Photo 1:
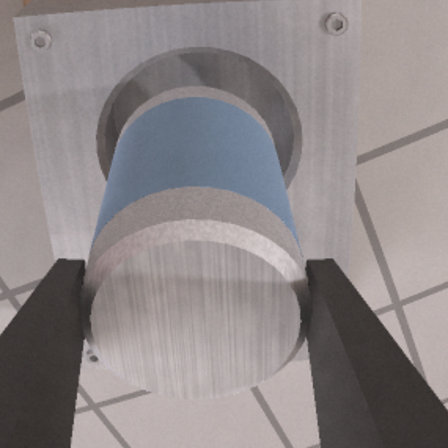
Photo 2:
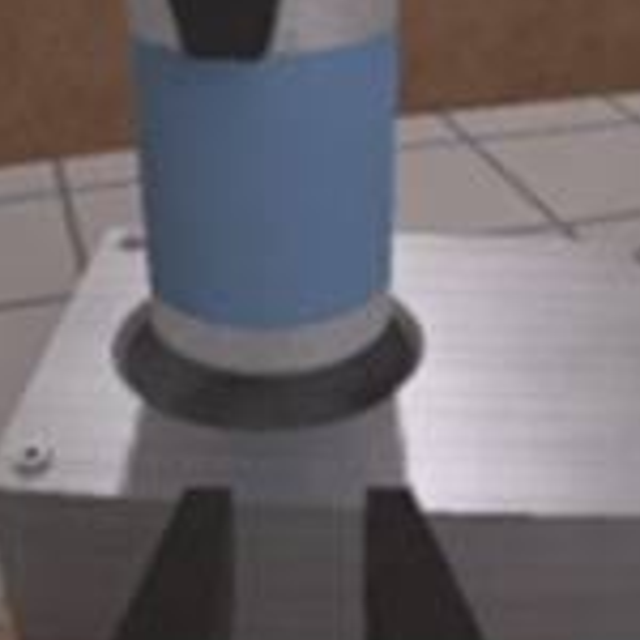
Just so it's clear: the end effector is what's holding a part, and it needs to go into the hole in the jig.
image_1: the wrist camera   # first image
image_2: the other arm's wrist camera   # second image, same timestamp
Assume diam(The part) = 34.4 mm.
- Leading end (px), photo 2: [271, 318]
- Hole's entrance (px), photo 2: [267, 339]
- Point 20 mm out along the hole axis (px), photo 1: [199, 189]
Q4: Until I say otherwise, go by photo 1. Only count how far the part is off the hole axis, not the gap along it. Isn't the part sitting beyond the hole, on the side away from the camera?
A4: Yes
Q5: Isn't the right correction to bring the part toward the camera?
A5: Yes
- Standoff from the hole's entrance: 4.2 mm
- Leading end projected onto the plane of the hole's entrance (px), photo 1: [195, 149]
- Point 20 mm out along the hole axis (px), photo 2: [263, 216]
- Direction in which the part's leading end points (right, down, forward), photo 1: [0.00, -0.42, 0.91]
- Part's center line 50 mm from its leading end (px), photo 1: [195, 300]
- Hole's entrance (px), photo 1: [199, 146]
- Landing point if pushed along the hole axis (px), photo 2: [271, 343]
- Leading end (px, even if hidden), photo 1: [195, 157]
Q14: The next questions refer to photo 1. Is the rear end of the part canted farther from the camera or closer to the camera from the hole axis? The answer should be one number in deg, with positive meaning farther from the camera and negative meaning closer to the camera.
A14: 0.0
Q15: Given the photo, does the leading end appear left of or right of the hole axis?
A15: Left
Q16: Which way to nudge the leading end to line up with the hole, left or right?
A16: Right
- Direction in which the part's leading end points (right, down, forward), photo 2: [0.02, 0.87, 0.49]
